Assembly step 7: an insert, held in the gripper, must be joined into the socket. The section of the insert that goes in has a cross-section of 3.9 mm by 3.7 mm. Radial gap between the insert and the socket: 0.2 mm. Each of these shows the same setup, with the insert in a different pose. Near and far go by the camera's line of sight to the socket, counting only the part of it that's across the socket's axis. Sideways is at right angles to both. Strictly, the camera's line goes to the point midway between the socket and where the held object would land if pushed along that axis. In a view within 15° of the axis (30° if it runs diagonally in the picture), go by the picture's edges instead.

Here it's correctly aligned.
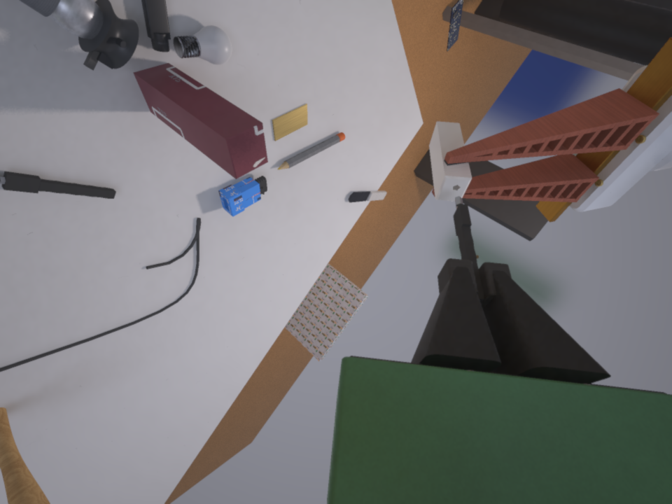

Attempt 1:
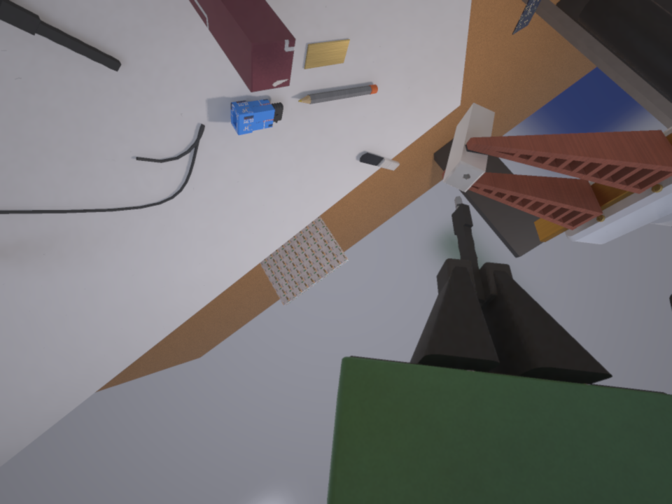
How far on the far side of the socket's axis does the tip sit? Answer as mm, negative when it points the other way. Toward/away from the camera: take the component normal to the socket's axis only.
5.2

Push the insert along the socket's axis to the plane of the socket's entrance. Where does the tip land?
(461, 183)

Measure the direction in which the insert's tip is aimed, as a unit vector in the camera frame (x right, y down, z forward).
[0.11, -0.81, 0.58]

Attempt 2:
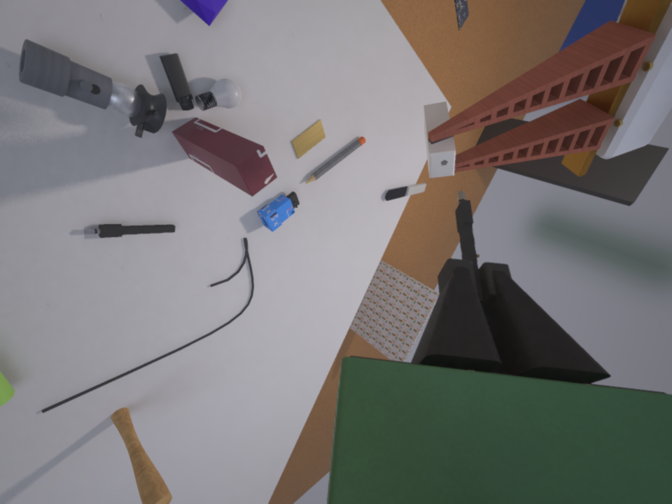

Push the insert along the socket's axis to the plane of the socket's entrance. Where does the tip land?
(455, 162)

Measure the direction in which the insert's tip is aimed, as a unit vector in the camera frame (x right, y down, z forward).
[0.11, -0.86, 0.50]

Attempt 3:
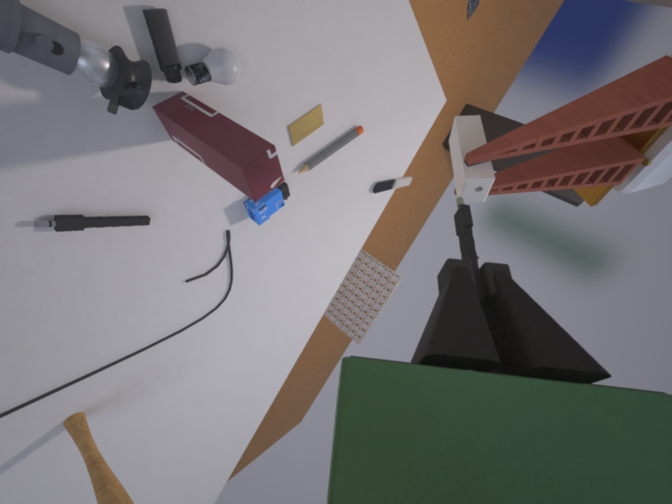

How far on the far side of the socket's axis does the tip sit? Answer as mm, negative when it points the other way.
1.0

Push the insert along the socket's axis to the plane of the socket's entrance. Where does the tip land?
(459, 194)

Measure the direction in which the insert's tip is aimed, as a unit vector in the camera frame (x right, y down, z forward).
[0.13, -0.80, 0.58]

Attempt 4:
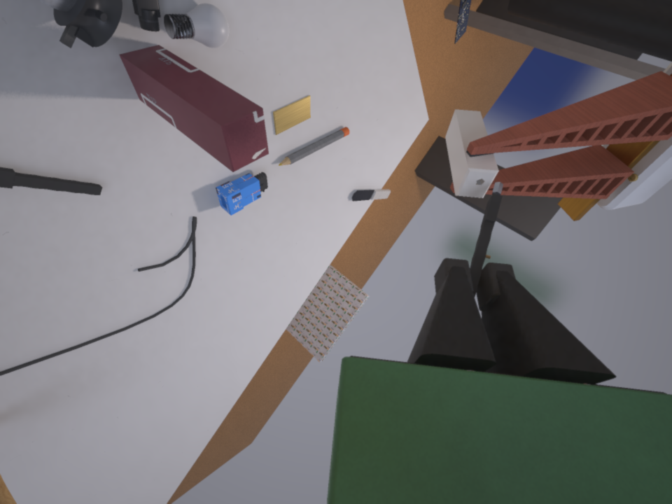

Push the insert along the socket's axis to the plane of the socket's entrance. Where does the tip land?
(498, 181)

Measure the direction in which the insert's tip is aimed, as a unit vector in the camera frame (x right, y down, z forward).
[0.36, -0.90, 0.24]

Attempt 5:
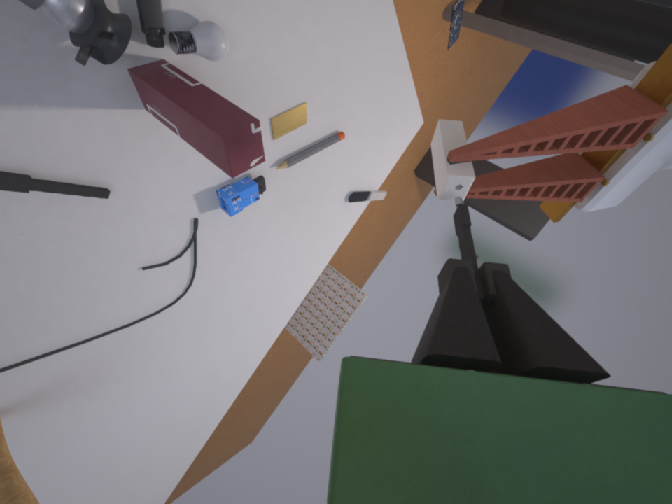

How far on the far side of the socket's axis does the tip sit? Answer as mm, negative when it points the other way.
3.2

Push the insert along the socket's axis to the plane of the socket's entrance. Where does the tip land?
(456, 192)

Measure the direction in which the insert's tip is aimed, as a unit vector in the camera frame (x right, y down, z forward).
[0.11, -0.81, 0.58]

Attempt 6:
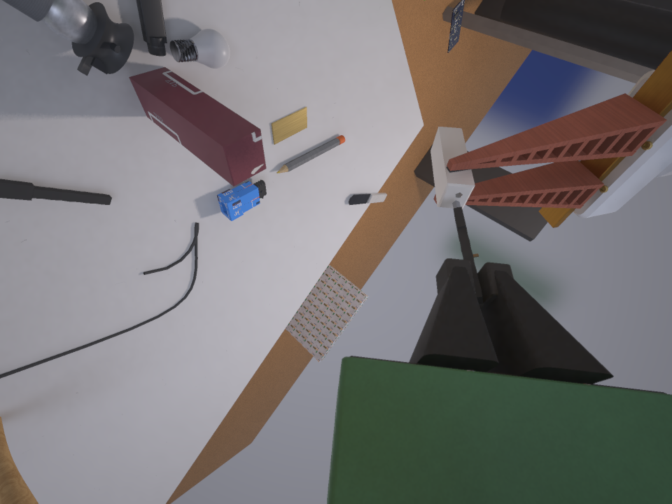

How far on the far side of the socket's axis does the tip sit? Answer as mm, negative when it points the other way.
2.9

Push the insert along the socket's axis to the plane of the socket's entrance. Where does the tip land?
(455, 199)

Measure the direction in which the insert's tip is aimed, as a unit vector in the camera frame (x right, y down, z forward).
[0.11, -0.77, 0.63]

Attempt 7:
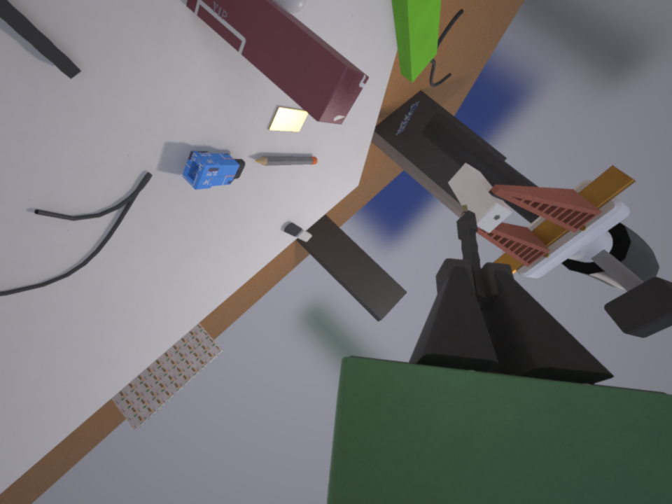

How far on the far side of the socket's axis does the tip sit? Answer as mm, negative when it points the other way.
-28.7

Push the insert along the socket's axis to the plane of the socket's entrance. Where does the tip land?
(459, 198)

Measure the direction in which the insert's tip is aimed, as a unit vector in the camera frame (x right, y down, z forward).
[0.20, -0.72, 0.66]
